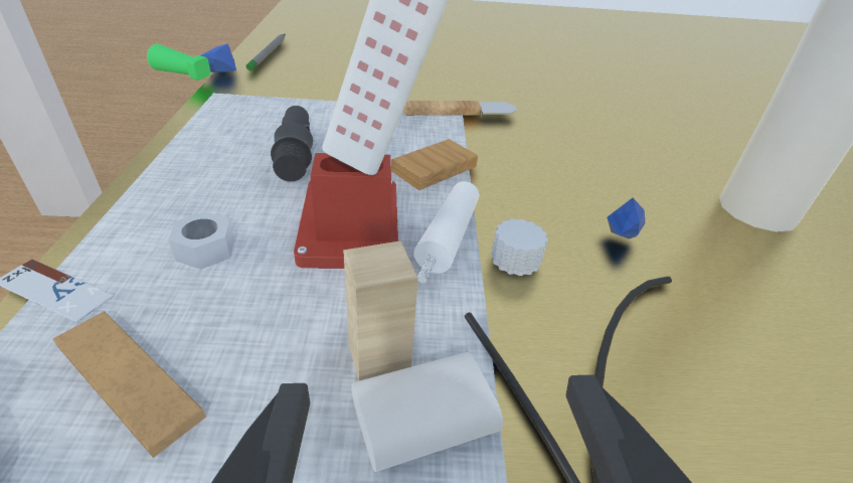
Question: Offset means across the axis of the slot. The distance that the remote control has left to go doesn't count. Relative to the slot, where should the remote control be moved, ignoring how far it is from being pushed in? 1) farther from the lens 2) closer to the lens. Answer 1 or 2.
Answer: 1
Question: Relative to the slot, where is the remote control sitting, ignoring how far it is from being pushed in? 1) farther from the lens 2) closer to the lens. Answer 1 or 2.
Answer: 2
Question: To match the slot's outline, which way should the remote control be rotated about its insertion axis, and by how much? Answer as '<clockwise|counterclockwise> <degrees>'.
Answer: counterclockwise 19
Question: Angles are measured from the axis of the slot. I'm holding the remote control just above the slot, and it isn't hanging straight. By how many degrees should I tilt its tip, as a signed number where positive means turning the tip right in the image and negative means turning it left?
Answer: 19°
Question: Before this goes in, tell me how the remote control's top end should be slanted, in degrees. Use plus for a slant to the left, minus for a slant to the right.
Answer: +19°
